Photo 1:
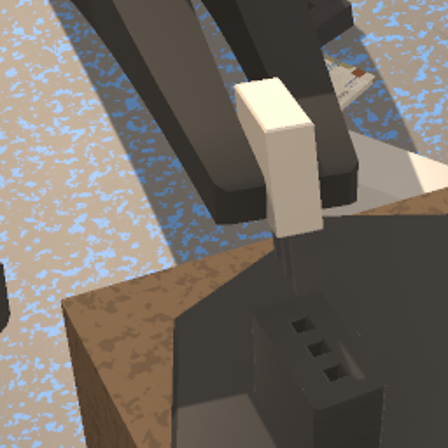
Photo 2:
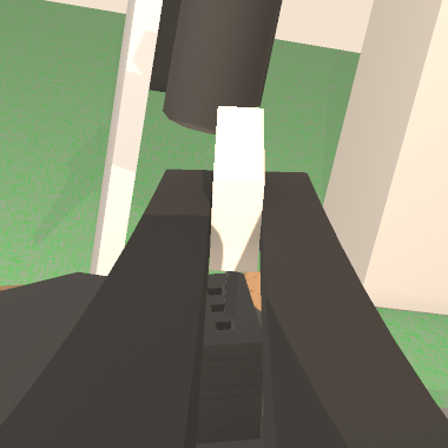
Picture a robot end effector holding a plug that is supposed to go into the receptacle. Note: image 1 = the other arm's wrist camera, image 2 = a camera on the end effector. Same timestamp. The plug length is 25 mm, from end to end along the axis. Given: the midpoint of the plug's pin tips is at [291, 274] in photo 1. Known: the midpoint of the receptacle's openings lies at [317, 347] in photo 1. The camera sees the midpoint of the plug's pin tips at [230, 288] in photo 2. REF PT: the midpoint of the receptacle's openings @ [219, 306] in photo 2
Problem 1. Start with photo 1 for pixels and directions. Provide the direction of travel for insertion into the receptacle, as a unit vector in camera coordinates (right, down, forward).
[-0.11, 0.71, 0.70]
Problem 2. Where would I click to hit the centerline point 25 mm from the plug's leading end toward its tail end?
[272, 104]
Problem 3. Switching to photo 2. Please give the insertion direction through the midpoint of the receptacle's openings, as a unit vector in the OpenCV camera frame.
[-0.02, 0.91, 0.42]
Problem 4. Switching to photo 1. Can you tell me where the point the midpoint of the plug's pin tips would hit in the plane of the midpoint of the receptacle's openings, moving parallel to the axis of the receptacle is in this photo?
[291, 313]
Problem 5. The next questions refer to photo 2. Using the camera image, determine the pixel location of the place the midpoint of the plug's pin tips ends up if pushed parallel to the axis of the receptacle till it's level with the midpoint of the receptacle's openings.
[229, 333]
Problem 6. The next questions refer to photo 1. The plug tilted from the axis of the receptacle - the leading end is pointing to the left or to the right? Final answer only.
Right
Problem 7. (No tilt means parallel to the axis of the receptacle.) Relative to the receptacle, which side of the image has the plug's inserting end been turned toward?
Right
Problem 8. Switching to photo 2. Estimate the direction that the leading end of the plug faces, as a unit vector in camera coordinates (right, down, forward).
[-0.05, 0.79, 0.61]
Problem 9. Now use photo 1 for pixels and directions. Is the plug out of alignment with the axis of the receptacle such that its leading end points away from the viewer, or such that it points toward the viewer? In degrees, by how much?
Toward, 12°
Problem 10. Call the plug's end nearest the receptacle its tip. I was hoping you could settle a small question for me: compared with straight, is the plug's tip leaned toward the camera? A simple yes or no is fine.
Yes
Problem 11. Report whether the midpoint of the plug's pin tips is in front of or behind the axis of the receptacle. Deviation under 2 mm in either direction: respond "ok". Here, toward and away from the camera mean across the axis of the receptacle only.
Behind
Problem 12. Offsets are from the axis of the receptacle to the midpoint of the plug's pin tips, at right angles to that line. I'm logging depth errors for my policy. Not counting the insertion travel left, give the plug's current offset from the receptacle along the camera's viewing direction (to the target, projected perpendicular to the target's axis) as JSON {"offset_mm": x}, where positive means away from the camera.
{"offset_mm": 6.7}
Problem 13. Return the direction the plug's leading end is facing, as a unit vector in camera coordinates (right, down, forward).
[0.01, 0.84, 0.55]
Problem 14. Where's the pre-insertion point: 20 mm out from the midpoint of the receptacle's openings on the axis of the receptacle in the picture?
[320, 237]
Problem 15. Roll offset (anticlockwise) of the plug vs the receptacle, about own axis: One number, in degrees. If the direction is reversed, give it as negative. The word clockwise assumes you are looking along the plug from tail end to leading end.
-9
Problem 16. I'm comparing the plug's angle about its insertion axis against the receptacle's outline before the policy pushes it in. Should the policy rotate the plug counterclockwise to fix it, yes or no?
Yes.
